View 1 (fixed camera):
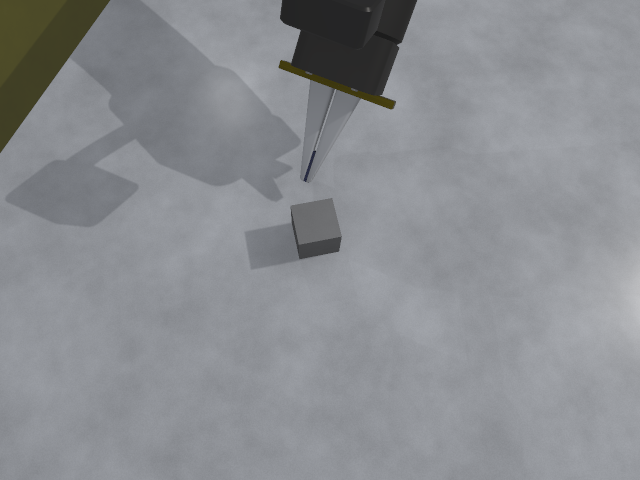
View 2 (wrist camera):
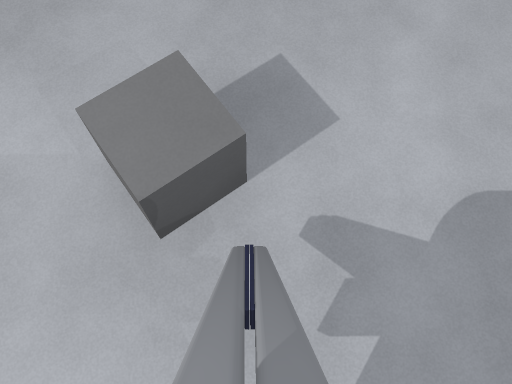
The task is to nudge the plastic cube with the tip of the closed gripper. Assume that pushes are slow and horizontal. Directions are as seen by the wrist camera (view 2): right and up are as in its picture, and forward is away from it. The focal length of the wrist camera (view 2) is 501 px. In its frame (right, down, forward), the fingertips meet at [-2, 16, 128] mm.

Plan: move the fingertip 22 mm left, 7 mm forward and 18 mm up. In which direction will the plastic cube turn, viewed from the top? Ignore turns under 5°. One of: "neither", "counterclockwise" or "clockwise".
clockwise

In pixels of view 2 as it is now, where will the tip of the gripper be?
[167, 185]
